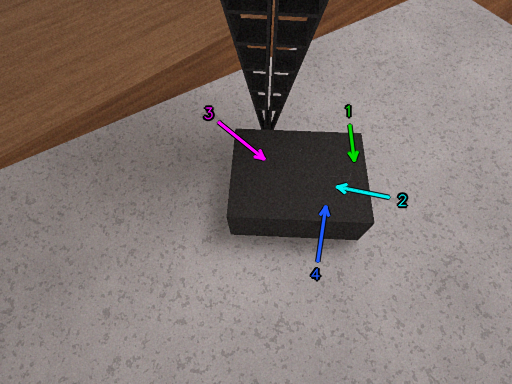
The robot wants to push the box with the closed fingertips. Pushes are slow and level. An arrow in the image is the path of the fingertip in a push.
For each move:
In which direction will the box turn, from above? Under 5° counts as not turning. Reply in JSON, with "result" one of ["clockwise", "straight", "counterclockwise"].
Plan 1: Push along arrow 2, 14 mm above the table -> {"result": "straight"}
